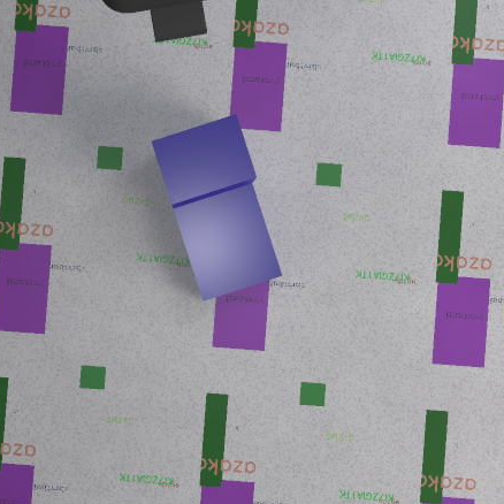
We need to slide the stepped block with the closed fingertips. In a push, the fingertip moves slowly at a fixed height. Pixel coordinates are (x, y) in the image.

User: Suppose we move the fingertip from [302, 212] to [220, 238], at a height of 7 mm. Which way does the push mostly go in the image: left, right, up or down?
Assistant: left

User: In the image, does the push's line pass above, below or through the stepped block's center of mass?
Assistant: Below it

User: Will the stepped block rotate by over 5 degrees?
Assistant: Yes.
